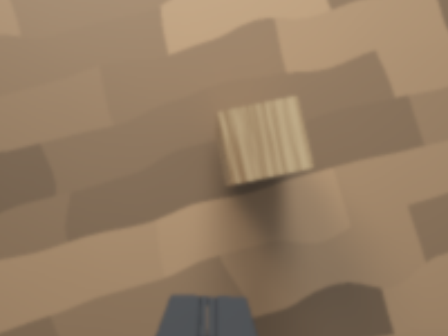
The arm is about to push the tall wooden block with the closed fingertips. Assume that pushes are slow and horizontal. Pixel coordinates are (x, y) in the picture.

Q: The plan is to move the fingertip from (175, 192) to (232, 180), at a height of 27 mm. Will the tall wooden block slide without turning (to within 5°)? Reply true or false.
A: false
